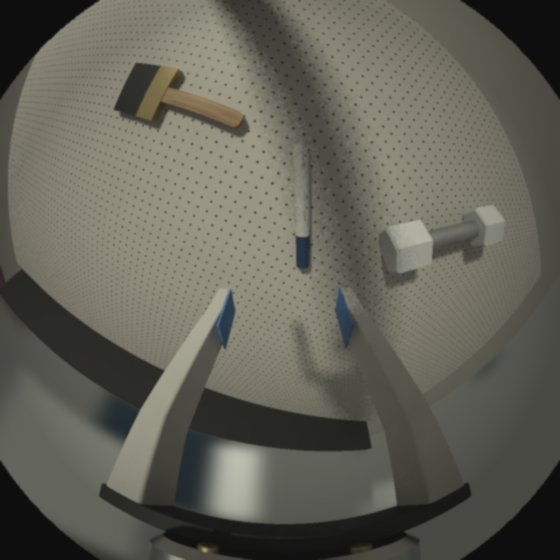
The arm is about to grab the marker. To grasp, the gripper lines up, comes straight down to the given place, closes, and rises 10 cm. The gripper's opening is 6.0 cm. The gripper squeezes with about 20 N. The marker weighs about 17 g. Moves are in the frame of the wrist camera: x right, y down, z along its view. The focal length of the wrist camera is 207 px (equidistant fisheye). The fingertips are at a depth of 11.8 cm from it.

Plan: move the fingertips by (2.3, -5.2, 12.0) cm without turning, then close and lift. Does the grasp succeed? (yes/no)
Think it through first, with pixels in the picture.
Open fingertips: (276, 245) and (327, 245)
Their height above the table: 0.6 cm
Way in: clear.
The fingers overlap it by 1.0 cm from their tips.
Width at the pads: 1.6 cm
Once gripped, the pads press on it head-on.
Weight: about 17 g
Center of mass: (302, 208), 4.4 cm horizontally from the middle of where it's gripped
The pads can hold that.
Answer: yes

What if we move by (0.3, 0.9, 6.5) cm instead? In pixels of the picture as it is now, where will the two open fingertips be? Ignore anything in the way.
(252, 303) and (319, 303)

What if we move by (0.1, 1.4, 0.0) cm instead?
(235, 324) and (337, 323)
